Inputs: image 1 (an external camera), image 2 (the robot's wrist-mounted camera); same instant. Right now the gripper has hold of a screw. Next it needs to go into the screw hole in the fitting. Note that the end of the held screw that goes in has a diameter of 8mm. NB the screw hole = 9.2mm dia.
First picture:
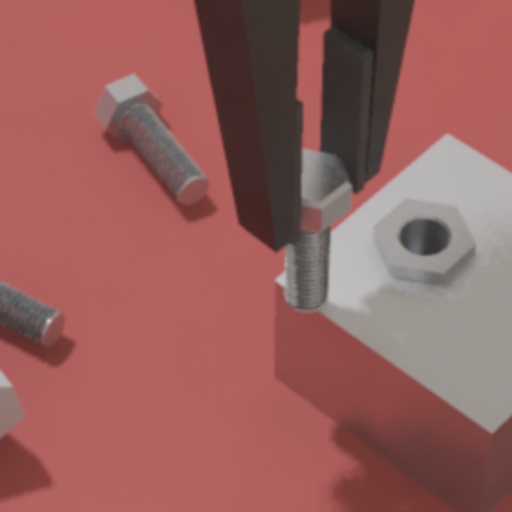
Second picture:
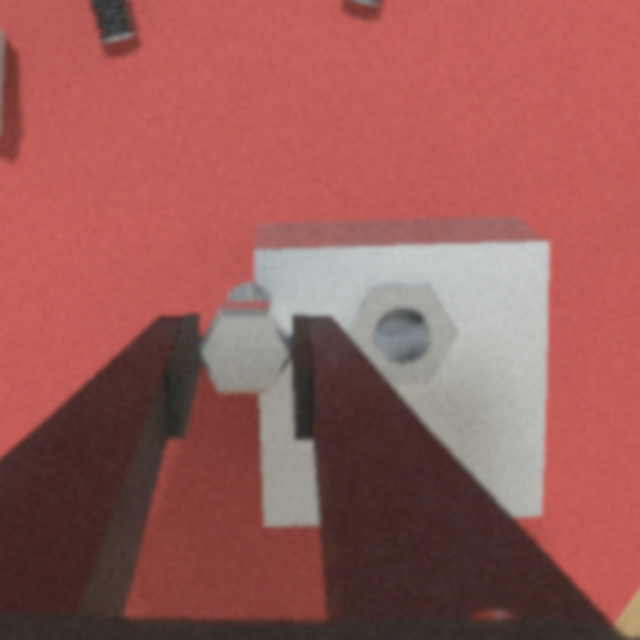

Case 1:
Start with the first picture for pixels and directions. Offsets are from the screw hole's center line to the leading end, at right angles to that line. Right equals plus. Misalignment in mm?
-21 mm
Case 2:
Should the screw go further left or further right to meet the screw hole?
right
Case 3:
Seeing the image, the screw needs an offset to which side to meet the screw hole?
The right
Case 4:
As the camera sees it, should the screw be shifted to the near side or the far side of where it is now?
the far side
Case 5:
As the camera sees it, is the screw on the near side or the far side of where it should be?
the near side
